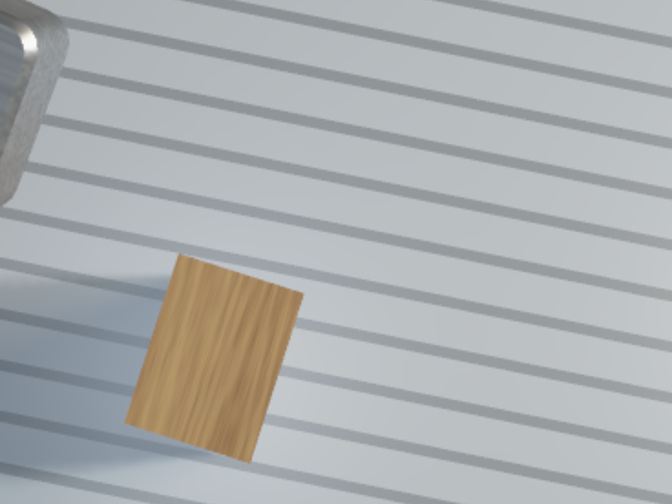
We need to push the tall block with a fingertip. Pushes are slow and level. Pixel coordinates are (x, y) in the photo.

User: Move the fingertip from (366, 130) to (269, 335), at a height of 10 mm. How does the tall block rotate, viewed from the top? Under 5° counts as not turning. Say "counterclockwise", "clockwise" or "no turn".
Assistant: clockwise
